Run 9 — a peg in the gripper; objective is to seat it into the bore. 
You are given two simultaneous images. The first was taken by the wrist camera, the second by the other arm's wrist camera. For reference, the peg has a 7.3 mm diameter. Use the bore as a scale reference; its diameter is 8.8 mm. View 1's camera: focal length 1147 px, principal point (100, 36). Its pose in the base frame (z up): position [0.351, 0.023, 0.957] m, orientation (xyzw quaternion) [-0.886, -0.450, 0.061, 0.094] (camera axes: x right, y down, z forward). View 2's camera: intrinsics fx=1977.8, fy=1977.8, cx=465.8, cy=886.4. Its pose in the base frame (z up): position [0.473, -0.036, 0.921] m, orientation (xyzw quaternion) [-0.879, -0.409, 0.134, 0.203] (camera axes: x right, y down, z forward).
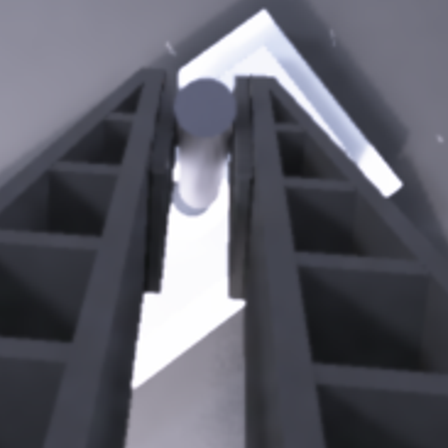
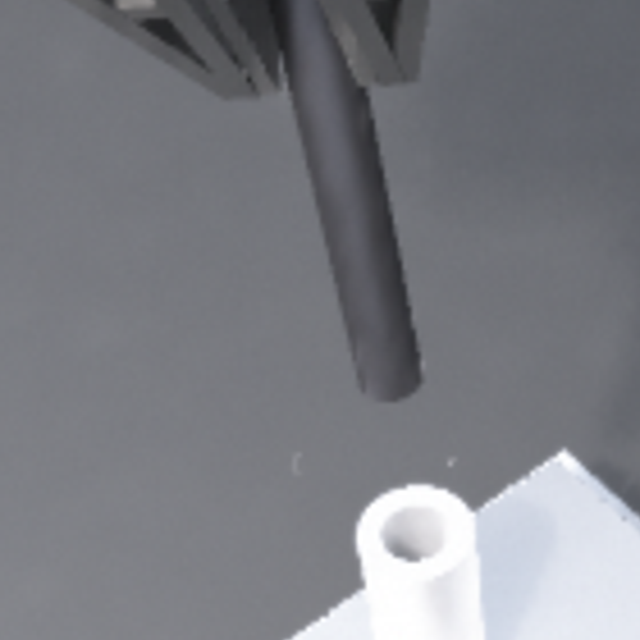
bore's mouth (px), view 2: (415, 532)
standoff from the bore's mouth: 28.6 mm
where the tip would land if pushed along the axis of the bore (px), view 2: (414, 539)
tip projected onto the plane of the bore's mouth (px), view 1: (191, 201)
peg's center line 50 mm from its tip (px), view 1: (203, 135)
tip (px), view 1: (200, 187)
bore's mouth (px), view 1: (192, 195)
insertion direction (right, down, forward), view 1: [0.02, 0.22, 0.98]
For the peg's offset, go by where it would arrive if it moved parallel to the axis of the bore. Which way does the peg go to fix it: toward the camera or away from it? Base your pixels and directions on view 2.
Away from the camera, 1.0 mm.
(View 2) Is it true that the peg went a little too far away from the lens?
No
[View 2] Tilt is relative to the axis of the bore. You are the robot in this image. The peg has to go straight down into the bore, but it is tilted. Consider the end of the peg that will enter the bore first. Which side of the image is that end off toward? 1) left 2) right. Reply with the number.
2
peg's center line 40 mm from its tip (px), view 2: (323, 67)
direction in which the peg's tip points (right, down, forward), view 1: [0.08, 0.26, 0.96]
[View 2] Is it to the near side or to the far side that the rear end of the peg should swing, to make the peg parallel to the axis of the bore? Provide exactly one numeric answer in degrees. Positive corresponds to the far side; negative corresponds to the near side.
-3
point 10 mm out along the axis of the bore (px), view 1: (195, 191)
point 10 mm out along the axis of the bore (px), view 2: (407, 480)
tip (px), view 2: (390, 378)
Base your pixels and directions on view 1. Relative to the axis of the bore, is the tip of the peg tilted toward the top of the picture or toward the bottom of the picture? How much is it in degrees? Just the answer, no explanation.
down, 3°
